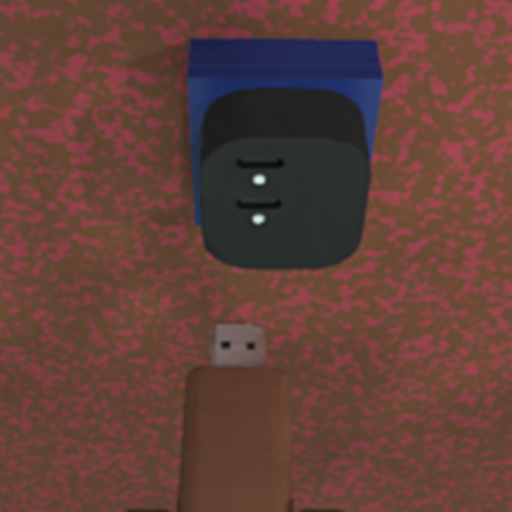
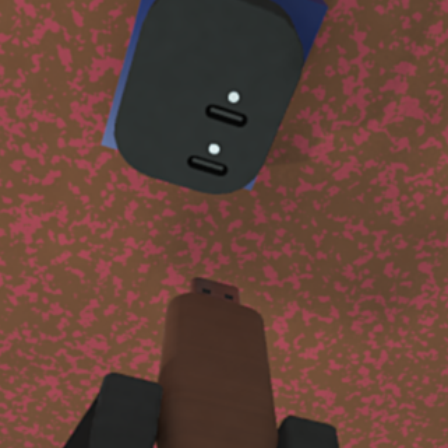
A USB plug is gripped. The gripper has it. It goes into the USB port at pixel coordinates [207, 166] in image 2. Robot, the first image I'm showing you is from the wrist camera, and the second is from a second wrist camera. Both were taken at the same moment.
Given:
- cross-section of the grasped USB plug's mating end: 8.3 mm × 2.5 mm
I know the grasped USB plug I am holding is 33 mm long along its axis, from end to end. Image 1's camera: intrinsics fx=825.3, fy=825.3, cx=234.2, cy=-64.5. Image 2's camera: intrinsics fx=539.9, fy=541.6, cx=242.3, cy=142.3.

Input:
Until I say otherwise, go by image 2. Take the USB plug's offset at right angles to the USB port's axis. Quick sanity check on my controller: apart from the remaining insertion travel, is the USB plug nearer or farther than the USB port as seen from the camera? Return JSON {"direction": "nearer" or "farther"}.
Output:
{"direction": "farther"}
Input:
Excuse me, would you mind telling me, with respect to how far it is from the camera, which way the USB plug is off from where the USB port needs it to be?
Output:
Too far from the camera
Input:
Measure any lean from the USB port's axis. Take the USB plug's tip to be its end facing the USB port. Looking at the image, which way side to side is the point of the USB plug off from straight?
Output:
Left
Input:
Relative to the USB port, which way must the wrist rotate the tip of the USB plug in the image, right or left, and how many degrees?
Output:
Right, 2 degrees
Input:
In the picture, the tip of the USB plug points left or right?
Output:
left
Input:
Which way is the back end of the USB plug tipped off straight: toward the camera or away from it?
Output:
The back end is tipped toward the camera.
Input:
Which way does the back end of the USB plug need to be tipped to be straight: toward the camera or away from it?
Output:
The back end needs to be tipped away from the camera.
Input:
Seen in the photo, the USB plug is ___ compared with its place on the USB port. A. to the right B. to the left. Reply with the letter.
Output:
A
